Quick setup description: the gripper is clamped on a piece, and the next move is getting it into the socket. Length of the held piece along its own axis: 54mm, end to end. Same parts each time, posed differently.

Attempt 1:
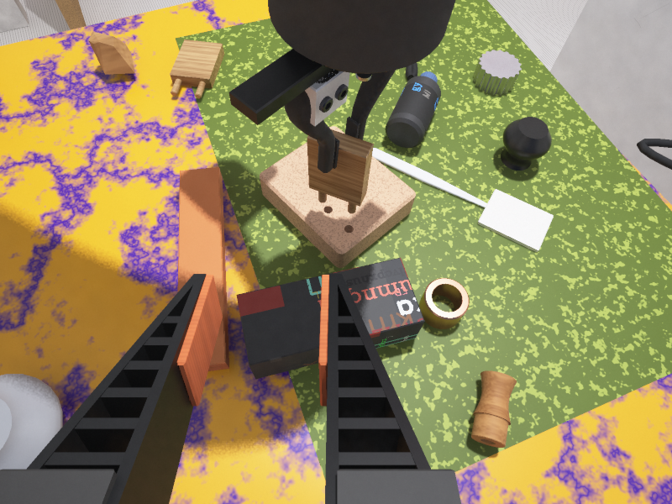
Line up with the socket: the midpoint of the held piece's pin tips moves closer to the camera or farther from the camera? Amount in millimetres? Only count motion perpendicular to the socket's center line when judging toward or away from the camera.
closer, 2.3 mm
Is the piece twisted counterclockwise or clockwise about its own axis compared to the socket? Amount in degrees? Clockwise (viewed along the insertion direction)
counterclockwise, 24°
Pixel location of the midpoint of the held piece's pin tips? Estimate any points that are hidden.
(337, 205)
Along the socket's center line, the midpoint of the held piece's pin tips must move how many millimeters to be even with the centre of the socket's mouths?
10.6 mm

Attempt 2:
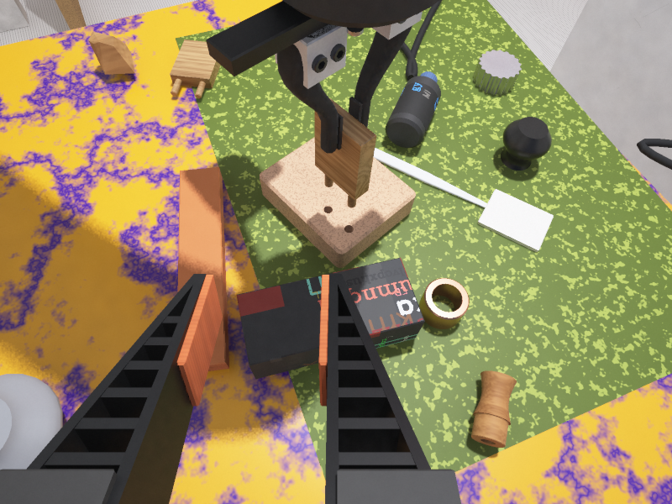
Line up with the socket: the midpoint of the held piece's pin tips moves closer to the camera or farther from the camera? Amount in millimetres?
0.0 mm
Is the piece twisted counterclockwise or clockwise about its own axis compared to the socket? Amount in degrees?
0°
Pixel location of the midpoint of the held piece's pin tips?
(340, 194)
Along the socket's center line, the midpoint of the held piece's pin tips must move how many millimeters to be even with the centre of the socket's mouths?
24.2 mm

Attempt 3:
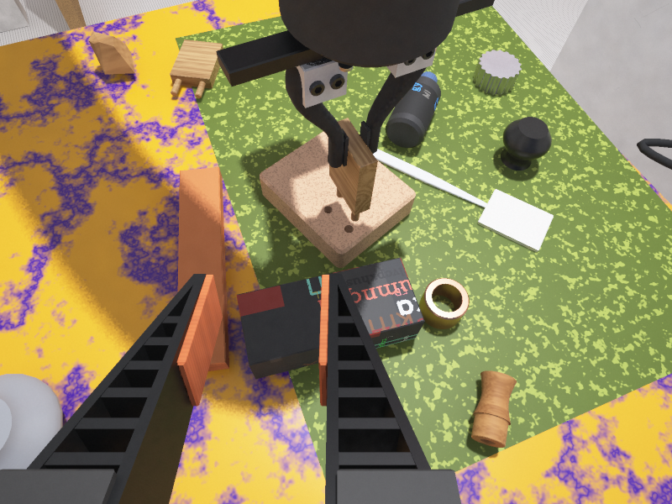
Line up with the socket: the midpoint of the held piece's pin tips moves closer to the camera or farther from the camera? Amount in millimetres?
closer, 3.4 mm
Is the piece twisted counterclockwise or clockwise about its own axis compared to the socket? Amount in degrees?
clockwise, 16°
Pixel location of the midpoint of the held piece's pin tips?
(347, 206)
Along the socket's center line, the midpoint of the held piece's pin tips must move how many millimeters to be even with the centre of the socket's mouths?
8.5 mm

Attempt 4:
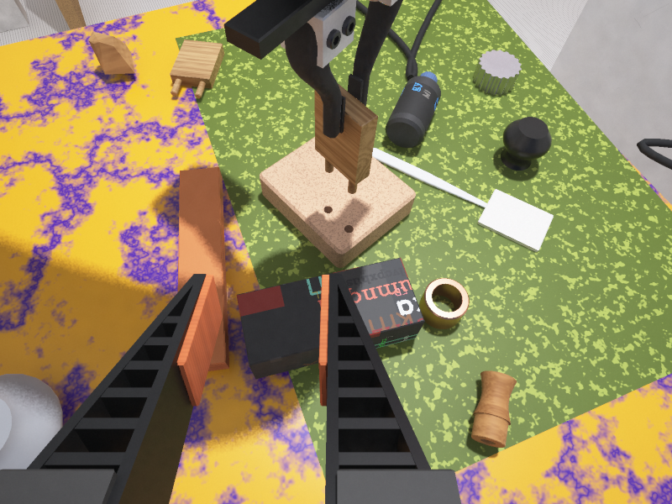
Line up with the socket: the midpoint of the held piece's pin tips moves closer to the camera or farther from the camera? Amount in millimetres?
closer, 2.8 mm
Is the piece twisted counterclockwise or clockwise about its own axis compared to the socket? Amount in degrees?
clockwise, 1°
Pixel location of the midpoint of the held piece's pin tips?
(340, 180)
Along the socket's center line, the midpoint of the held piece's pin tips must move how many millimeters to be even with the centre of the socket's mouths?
32.8 mm

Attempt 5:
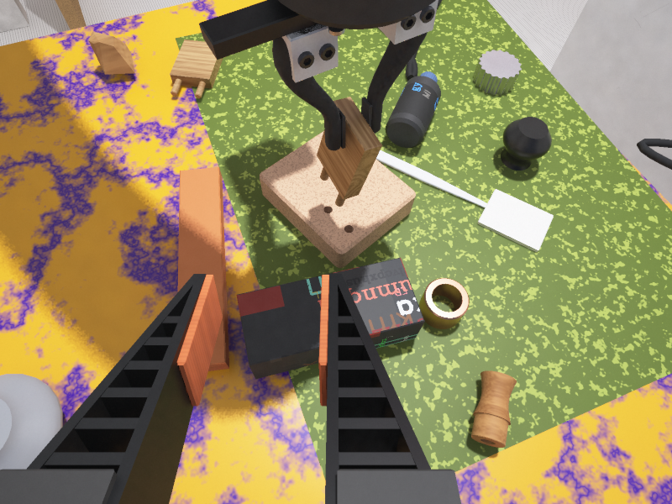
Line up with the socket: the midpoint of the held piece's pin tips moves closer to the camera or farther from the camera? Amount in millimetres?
closer, 4.5 mm
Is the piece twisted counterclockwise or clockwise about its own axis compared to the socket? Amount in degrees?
clockwise, 14°
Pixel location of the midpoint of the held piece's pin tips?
(331, 190)
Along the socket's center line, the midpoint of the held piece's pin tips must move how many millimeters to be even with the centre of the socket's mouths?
21.3 mm
